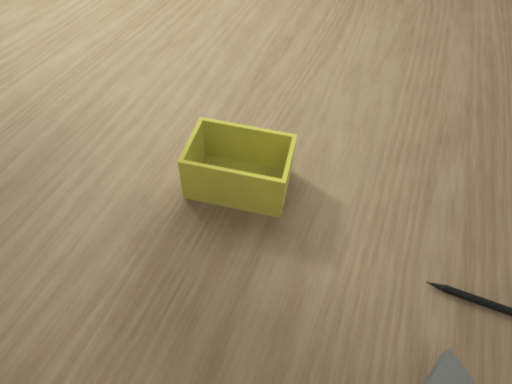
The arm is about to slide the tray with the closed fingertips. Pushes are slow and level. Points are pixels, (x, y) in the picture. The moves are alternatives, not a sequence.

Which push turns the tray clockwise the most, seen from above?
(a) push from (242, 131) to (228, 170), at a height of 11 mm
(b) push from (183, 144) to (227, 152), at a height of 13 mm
(b)
